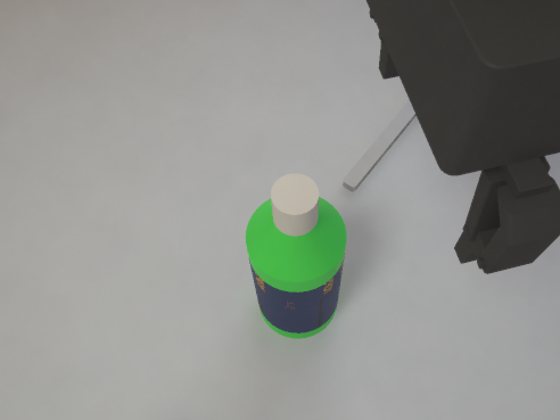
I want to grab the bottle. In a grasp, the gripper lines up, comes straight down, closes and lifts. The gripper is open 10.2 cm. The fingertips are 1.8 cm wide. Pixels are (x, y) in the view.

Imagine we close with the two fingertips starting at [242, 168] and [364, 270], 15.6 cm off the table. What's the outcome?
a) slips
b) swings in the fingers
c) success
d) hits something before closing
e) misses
c
